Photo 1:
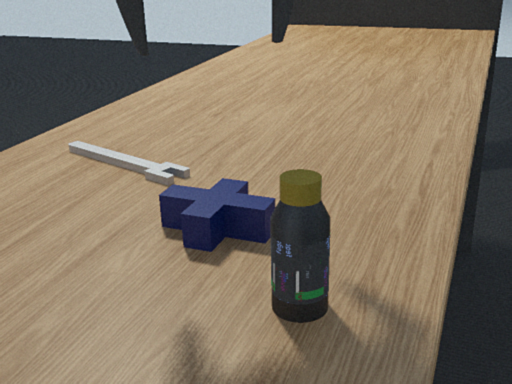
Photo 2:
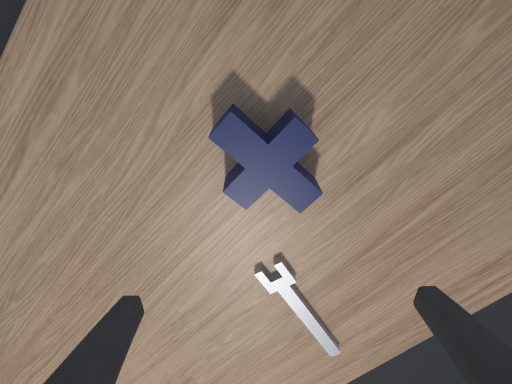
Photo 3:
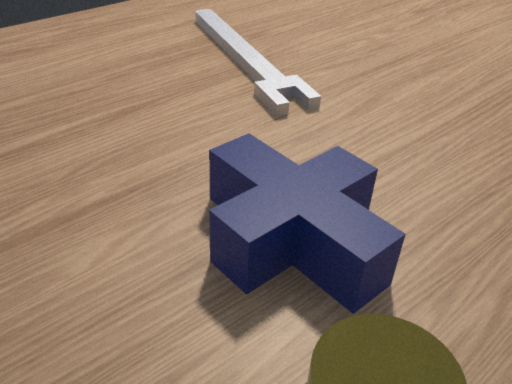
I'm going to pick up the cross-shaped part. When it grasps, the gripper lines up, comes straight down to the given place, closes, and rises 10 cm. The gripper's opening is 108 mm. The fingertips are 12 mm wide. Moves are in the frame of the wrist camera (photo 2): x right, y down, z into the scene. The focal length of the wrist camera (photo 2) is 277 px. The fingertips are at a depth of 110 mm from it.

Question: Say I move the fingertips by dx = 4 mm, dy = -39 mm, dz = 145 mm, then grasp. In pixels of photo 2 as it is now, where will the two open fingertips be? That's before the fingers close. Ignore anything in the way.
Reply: (212, 197) and (329, 194)

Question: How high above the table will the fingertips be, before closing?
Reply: 17 mm

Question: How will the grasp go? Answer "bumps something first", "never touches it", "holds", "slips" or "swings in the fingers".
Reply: slips
